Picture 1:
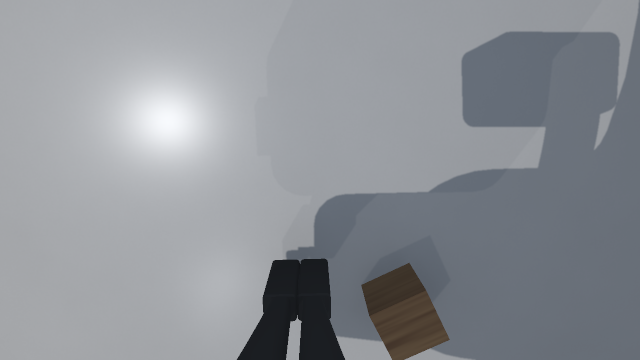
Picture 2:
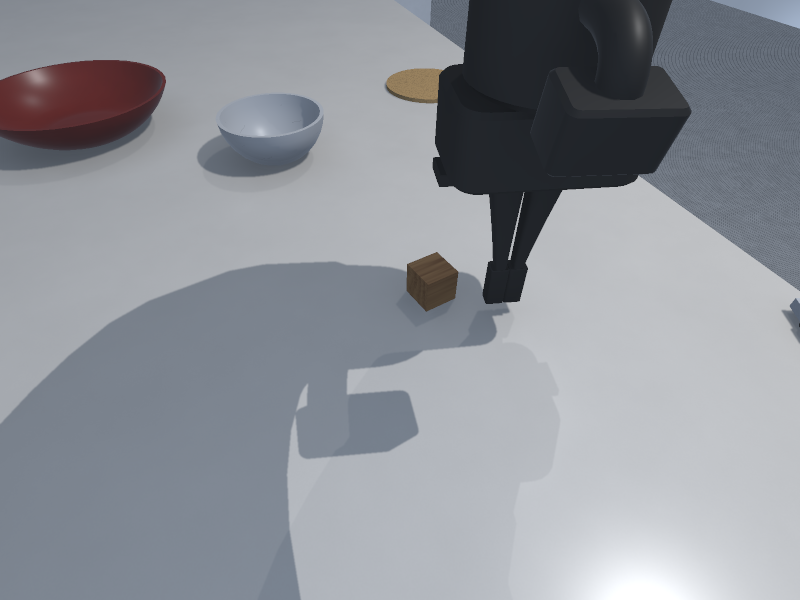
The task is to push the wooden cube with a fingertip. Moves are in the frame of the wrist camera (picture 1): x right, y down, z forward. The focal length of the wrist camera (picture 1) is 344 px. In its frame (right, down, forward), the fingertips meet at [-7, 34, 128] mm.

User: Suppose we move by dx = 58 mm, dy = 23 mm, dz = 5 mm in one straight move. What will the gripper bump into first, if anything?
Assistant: The wooden cube
